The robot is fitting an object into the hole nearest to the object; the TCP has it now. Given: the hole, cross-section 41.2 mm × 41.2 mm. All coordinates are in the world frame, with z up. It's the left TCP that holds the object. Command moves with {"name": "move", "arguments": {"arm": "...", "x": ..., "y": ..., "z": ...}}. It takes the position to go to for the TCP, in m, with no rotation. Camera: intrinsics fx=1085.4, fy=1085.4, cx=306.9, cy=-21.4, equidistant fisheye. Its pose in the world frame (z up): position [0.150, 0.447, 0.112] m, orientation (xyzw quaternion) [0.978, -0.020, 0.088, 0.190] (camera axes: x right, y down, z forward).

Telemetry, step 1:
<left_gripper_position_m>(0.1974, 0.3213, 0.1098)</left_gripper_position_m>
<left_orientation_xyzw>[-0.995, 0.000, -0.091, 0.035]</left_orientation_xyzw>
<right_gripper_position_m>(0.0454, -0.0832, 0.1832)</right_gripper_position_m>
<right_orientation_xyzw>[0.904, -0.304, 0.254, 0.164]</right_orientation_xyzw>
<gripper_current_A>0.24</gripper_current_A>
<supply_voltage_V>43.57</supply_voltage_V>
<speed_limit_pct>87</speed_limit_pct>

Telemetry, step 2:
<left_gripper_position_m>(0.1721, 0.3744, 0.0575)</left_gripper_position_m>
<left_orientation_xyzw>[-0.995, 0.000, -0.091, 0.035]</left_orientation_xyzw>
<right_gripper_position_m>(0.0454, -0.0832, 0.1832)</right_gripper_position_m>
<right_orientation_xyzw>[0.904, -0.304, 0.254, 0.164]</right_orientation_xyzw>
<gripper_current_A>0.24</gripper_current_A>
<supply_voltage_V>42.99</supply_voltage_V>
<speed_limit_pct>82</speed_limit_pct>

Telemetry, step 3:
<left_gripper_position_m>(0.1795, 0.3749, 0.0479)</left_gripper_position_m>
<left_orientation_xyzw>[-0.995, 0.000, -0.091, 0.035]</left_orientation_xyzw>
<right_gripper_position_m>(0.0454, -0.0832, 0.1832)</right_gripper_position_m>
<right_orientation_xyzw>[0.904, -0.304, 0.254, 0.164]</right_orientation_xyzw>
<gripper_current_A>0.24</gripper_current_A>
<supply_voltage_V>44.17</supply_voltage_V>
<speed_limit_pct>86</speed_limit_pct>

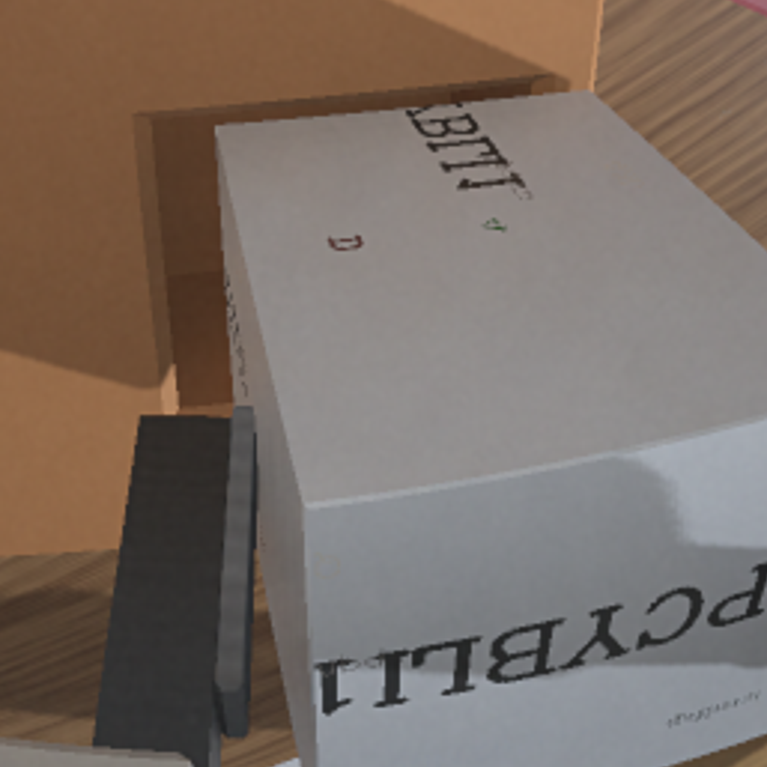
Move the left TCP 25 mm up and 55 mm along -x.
{"name": "move", "arguments": {"arm": "left", "x": 0.1245, "y": 0.3749, "z": 0.0729}}
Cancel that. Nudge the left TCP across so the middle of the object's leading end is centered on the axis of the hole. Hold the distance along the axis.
{"name": "move", "arguments": {"arm": "left", "x": 0.1735, "y": 0.3745, "z": 0.0479}}
